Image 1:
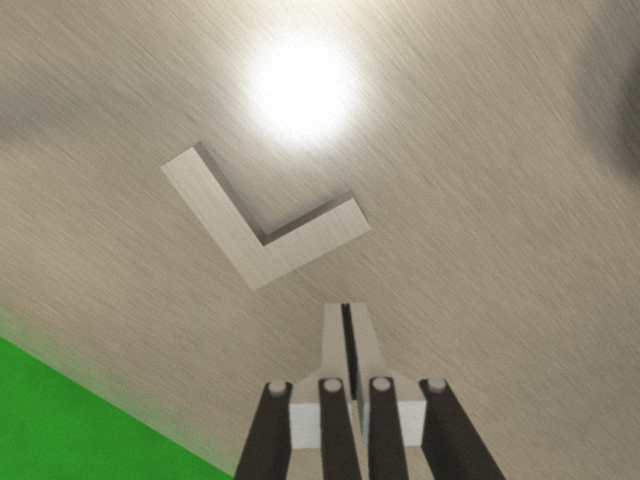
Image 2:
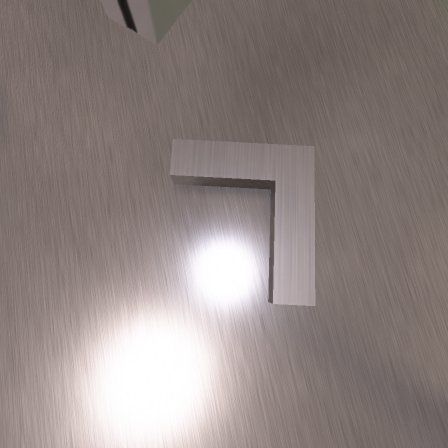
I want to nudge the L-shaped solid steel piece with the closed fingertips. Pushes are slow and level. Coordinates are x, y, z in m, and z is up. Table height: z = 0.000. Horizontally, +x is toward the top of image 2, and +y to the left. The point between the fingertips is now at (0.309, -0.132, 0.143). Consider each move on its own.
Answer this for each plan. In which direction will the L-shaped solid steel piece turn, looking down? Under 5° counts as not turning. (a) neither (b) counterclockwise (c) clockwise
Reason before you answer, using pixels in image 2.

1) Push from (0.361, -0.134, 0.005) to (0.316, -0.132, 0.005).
Center of mass: (263, 199)
Path: (200, 115) to (196, 173)
Looking along the push, its line passes 0.048 m right of the center of mass.
Pushing on the right turns it counterclockwise.
Answer: b

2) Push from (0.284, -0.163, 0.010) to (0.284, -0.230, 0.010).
Center of mass: (263, 199)
Path: (240, 214) to (339, 215)
Looking along the push, its line passes 0.011 m right of the center of mass.
Pushing on the right turns it counterclockwise.
Answer: b

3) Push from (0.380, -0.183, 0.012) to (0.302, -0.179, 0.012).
Center of mass: (263, 199)
Path: (266, 86) to (263, 189)
The line of the push goes through the center of mass.
That leaves almost no lever to turn it.
Answer: a

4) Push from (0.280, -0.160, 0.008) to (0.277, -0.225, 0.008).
Center of mass: (263, 199)
Path: (236, 221) to (331, 226)
Looking along the push, its line passes 0.016 m right of the center of mass.
Pushing on the right turns it counterclockwise.
Answer: b

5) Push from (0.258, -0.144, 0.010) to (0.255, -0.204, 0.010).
Center of mass: (263, 199)
Path: (211, 253) to (302, 258)
Looking along the push, its line passes 0.039 m right of the center of mass.
Pushing on the right turns it counterclockwise.
Answer: b

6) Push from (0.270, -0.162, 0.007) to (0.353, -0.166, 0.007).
Center of mass: (263, 199)
Path: (238, 237) to (243, 123)
Looking along the push, its line passes 0.016 m left of the center of mass.
Pushing on the left turns it clockwise.
Answer: c
